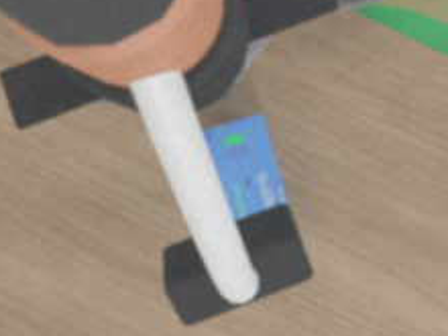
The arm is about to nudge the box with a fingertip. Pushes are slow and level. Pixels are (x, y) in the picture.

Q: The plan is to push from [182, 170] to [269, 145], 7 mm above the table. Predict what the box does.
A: It slides, and turns clockwise by about 60° (seen from above).
